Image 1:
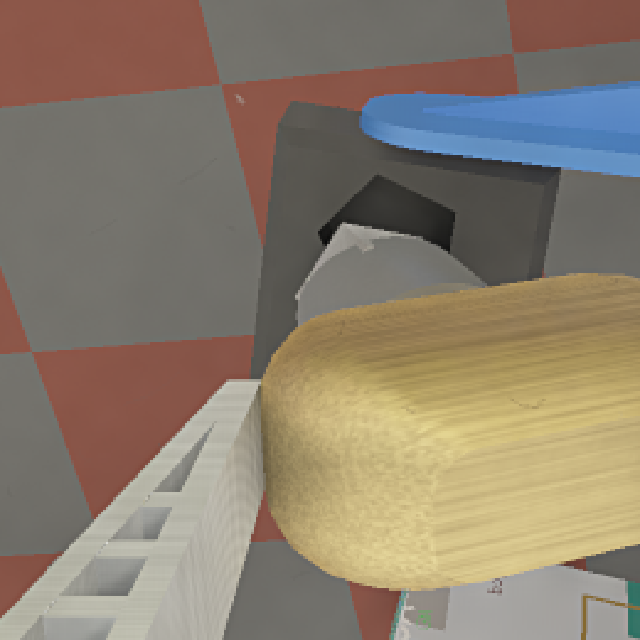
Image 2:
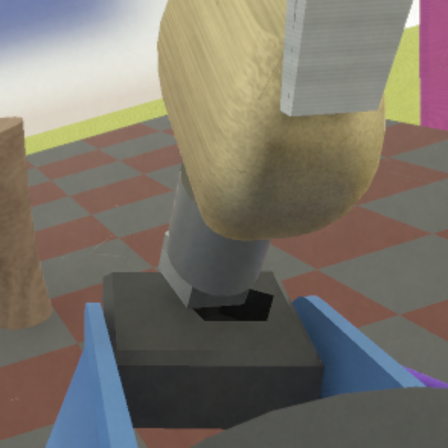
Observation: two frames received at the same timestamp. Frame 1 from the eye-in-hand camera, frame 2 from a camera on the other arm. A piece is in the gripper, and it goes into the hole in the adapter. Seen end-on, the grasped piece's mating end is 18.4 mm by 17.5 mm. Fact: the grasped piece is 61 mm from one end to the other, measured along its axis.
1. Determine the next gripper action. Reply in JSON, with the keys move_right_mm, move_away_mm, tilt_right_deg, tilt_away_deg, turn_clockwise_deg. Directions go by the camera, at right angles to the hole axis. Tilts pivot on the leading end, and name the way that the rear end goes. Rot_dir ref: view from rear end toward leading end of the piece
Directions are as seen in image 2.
{"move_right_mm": 5.0, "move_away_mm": -1.6, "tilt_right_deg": -8, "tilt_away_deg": 22, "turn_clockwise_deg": 9}
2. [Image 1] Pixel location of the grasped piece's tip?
(364, 284)
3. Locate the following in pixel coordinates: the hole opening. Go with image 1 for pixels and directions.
(390, 243)
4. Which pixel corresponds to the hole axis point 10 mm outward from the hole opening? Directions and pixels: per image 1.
(384, 269)
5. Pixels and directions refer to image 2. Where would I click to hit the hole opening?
(229, 302)
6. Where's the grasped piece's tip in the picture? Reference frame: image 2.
(205, 278)
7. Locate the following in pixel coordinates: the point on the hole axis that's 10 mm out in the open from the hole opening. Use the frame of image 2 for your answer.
(233, 256)
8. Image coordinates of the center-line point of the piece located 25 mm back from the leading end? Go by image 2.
(231, 183)
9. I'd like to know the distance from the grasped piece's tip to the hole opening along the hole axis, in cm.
0.42
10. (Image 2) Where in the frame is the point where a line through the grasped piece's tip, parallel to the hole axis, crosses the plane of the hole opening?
(204, 296)
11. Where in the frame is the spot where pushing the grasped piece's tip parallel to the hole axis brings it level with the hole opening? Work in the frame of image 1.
(367, 273)
